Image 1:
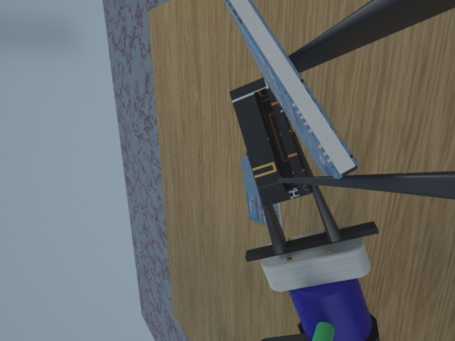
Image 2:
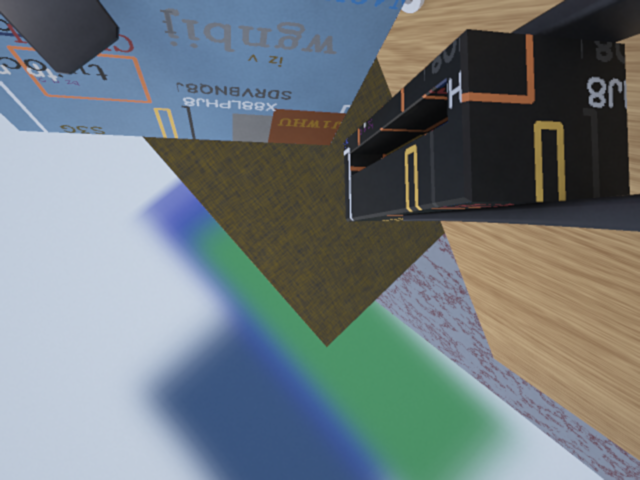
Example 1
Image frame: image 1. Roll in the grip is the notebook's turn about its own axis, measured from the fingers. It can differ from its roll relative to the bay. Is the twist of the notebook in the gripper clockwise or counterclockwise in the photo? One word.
counterclockwise
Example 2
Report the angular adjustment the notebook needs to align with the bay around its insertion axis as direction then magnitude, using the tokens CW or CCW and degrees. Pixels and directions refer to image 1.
CW 13
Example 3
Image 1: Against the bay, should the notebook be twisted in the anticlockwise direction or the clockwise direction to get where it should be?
clockwise
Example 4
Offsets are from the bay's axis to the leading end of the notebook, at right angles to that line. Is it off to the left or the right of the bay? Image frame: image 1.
right
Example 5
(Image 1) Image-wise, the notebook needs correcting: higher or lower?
Lower
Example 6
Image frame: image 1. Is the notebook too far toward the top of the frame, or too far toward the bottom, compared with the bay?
Too far toward the top
